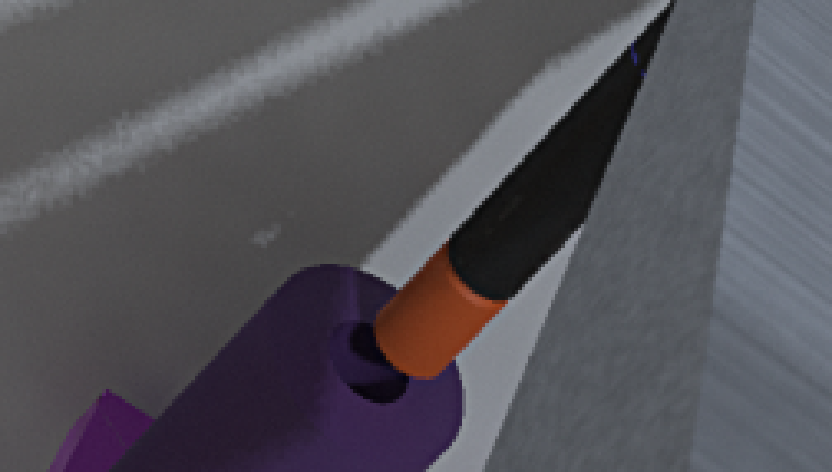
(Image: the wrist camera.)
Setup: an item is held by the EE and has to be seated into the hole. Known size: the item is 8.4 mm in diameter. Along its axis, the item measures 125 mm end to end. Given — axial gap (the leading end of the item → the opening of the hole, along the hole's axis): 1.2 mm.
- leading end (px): (404, 347)
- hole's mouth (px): (369, 361)
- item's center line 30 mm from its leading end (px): (597, 144)
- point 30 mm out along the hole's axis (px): (566, 157)
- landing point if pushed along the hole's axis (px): (397, 355)
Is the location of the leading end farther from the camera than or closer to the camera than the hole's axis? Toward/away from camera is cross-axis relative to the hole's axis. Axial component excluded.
farther
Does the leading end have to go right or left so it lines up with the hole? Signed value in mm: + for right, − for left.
-2
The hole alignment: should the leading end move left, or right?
left
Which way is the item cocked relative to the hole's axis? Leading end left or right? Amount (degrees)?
right, 1°
